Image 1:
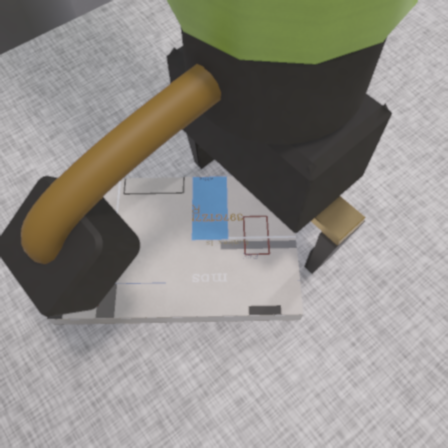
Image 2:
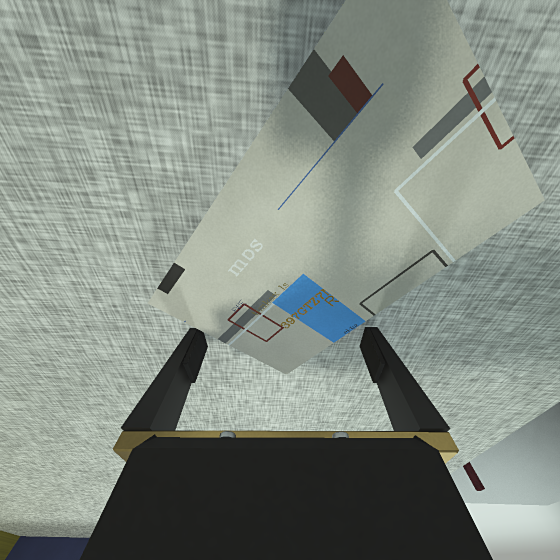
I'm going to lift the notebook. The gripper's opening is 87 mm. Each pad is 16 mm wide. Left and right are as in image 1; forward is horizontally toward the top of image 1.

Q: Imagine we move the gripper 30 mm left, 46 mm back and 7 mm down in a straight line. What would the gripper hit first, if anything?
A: The notebook
